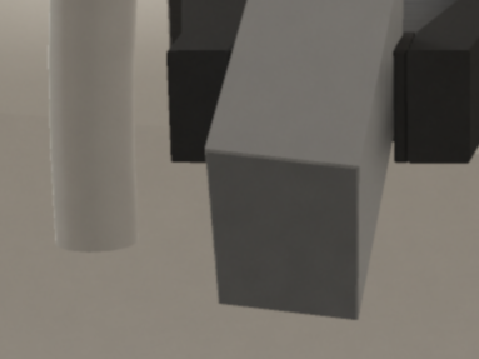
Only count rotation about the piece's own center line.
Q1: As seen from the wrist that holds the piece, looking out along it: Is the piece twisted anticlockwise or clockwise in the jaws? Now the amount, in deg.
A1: anticlockwise, 4.1 deg
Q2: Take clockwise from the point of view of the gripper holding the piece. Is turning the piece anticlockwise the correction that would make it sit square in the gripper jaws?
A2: no
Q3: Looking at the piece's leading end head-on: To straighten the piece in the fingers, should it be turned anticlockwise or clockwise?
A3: anticlockwise
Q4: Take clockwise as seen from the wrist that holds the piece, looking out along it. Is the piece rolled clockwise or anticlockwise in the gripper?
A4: anticlockwise
